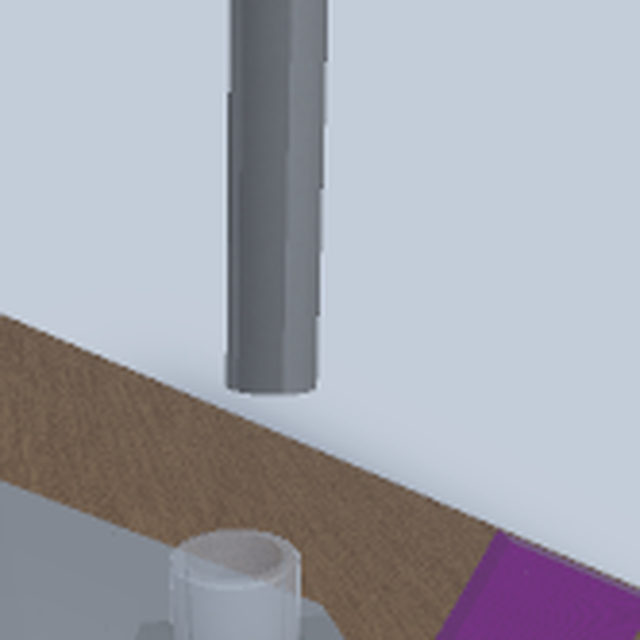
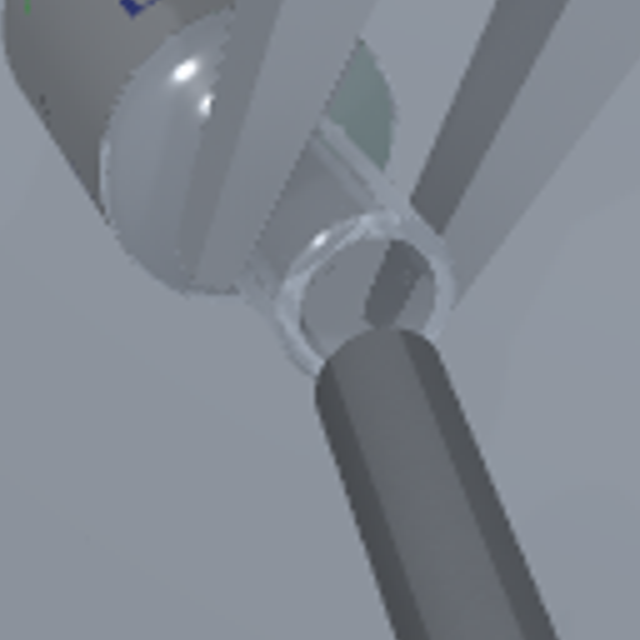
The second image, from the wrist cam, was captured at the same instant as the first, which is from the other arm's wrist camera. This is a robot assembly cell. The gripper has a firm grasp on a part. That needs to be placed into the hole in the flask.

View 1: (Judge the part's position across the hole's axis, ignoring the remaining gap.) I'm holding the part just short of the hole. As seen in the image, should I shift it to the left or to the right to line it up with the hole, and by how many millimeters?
To the left, 4.3 mm
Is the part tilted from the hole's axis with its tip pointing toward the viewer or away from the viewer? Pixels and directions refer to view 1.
toward
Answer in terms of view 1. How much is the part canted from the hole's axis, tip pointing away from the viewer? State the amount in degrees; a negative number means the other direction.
-8
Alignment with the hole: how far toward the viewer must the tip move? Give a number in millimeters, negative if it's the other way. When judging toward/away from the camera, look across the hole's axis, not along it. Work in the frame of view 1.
1.1
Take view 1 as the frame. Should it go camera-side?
Yes.
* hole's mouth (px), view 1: (234, 555)
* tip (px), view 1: (271, 386)
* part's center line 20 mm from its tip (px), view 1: (275, 183)
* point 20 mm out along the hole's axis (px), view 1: (229, 379)
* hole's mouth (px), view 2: (367, 303)
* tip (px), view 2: (378, 385)
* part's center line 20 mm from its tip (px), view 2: (430, 521)
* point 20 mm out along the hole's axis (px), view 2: (442, 395)
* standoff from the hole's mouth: 18.8 mm
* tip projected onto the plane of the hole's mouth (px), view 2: (312, 299)
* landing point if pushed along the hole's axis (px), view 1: (274, 550)
